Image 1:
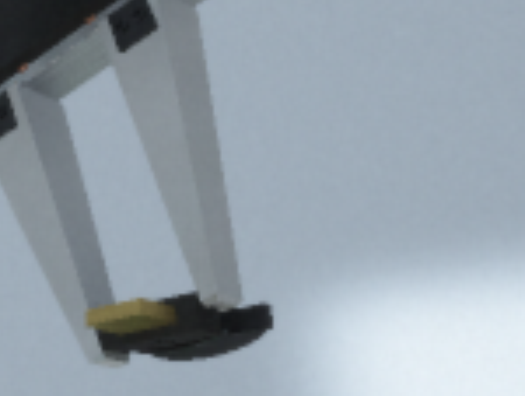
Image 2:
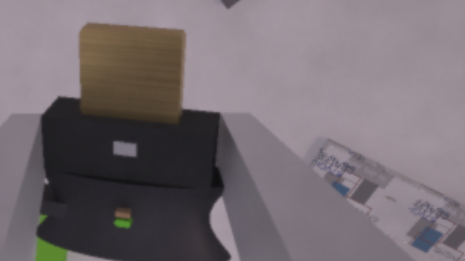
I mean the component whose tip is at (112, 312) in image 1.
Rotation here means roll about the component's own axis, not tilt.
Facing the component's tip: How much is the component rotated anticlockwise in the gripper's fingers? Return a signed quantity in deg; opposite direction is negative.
-15
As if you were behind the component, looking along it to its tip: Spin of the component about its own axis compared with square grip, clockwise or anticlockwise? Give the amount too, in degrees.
anticlockwise, 15°
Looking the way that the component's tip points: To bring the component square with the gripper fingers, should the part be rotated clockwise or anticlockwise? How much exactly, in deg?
clockwise, 15°
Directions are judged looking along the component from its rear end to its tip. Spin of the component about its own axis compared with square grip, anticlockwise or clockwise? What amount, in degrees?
anticlockwise, 15°
